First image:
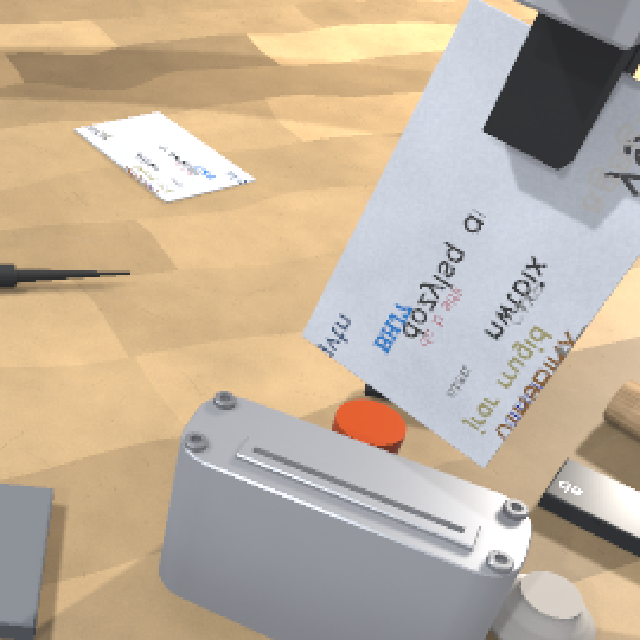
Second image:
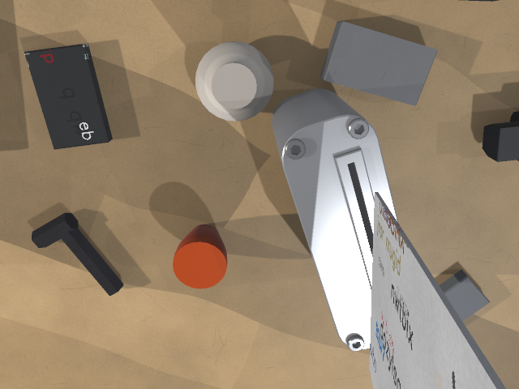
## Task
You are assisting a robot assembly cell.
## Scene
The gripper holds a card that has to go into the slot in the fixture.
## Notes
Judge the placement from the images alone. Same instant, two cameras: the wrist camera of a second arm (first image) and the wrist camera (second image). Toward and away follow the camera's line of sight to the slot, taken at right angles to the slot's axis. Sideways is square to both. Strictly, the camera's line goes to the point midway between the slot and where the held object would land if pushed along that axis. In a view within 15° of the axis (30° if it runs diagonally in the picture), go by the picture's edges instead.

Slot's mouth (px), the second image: (370, 237)
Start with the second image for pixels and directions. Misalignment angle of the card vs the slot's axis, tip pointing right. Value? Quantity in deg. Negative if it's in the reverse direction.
+3
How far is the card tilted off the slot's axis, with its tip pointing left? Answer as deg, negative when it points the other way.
-3
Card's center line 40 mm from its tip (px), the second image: (402, 373)
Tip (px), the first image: (389, 398)
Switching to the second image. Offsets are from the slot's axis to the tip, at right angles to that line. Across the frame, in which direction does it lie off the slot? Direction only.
left
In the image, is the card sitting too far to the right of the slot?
No
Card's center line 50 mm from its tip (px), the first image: (495, 222)
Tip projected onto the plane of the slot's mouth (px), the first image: (363, 474)
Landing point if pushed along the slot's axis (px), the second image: (352, 241)
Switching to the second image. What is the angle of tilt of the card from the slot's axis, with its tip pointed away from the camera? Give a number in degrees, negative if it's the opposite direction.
+11
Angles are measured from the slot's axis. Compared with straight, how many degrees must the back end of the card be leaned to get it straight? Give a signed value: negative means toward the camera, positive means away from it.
+11°
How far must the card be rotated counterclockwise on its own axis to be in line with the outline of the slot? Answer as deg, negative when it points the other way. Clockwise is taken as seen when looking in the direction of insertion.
+16
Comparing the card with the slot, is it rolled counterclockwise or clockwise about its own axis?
Clockwise
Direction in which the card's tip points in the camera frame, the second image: [0.10, -0.23, 0.97]
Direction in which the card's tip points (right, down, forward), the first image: [-0.26, 0.73, 0.63]
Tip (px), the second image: (373, 284)
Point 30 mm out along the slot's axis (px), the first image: (385, 397)
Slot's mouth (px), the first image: (355, 488)
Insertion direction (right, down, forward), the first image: [-0.07, 0.76, 0.65]
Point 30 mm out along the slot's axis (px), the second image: (399, 288)
